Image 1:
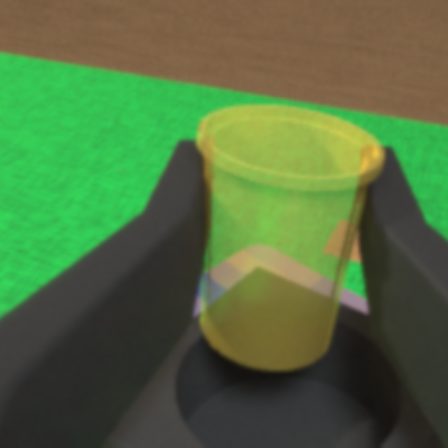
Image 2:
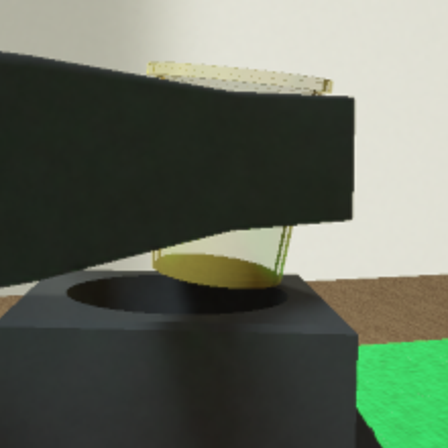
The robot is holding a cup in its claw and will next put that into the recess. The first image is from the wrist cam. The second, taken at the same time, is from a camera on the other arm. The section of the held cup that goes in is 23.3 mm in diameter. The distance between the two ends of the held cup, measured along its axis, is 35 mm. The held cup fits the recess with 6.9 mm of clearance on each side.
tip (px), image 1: [265, 325]
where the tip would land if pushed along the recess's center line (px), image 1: [265, 336]
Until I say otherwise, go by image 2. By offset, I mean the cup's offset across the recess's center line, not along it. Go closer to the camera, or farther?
Closer.
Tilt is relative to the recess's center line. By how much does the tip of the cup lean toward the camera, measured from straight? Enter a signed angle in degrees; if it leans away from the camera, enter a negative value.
-3.4°
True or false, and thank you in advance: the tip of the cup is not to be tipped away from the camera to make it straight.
True
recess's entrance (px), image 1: [287, 381]
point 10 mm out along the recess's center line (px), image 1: [288, 327]
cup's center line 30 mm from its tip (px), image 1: [286, 167]
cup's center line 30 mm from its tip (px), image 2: [235, 103]
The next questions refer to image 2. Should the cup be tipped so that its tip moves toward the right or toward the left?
Its tip should move toward the right.
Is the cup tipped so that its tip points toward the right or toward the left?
Its tip points toward the left.
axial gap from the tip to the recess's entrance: 2.2 mm
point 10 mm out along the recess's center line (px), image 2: [177, 232]
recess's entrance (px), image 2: [176, 292]
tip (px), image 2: [215, 271]
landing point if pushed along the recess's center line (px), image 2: [215, 283]
